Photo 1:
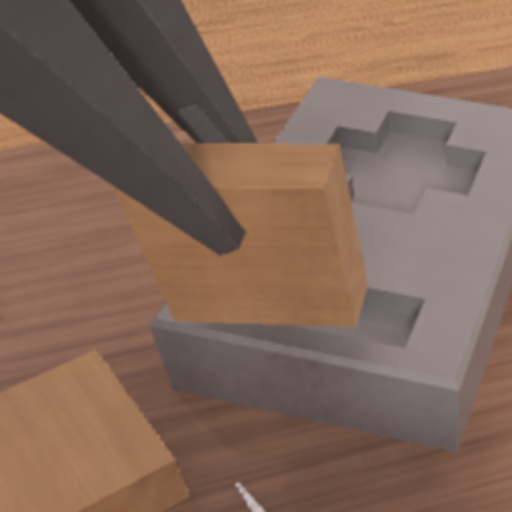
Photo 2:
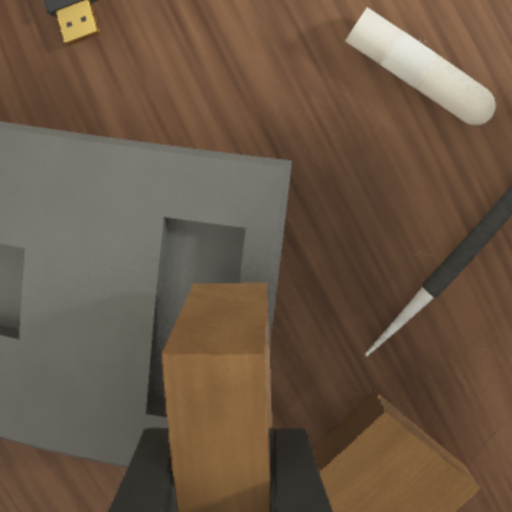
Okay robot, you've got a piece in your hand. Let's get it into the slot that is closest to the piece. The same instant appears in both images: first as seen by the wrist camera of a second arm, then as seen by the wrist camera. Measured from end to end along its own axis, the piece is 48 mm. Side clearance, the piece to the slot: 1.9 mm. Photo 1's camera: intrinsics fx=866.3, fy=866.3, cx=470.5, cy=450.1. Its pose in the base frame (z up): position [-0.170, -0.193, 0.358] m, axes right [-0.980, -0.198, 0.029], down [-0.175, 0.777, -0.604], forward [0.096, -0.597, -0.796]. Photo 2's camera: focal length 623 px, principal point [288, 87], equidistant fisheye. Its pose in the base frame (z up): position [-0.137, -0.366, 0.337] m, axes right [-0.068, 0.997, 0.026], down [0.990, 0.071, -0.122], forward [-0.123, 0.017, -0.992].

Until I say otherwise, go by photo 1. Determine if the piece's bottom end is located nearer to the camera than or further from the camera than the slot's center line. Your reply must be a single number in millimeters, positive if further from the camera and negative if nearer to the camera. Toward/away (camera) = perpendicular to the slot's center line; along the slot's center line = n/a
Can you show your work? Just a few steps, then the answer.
Photo 1: leading end at [272, 302], slot at [325, 304]
Photo 2: leading end at [234, 380], slot at [193, 325]
Let g be the gap along the axis, d the offset away from photo 1's camera, and s the offset to the right in photo 1
s ≈ -16.0 mm
In photo 1 it looks 2.5 mm out along the axis: 0.73 g + 0.68 d + 0.03 s = 2.5
In photo 2 it looks 16.2 mm across the axis (right is positive): -0.69 d - 0.73 s = 16.2
Solving: g = 10.2 mm, d = -6.6 mm
Answer: -6.6

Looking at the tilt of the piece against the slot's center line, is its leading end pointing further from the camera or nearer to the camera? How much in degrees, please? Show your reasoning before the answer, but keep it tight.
Leading end at [272, 302]
30 mm back along its center line: [245, 220]
If it were straight, that would be at [255, 221]
The difference has a component of 2.7 px further from the camera
At about 2.3 px/mm, that's 2.7 / 2.3 = 1.2 mm
Its tail end leans asin(1.2 / 30) = 2° that way, so its leading end points nearer to the camera
Answer: 2° nearer

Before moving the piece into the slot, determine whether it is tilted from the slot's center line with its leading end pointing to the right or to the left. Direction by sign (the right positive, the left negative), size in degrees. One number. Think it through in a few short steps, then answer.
Leading end at [272, 302]
30 mm back along its center line: [245, 220]
If it were straight, that would be at [255, 221]
The difference has a component of 9.9 px to the left
At about 3.73 px/mm, that's 9.9 / 3.73 = 2.7 mm
Its tail end leans asin(2.7 / 30) = 5° that way, so its leading end points to the right
Answer: 5

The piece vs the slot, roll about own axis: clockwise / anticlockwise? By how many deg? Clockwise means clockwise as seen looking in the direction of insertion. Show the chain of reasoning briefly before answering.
Across its leading end, its midline runs from [184, 300] to [362, 304]
Matched to the slot, that would run from [189, 292] to [359, 313]
So it's rolled about 8° anticlockwise
Answer: 8° anticlockwise
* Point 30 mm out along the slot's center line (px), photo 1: [315, 228]
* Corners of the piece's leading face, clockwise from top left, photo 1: [194, 279], [368, 283], [356, 327], [174, 322]
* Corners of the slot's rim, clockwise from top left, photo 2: [164, 216], [245, 227], [223, 425], [145, 414]
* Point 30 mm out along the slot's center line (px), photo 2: [178, 357]
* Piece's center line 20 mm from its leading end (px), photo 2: [229, 414]
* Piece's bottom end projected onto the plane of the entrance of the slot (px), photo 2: [236, 368]
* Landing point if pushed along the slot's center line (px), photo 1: [277, 326]

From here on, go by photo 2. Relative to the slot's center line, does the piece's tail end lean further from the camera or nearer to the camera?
Further
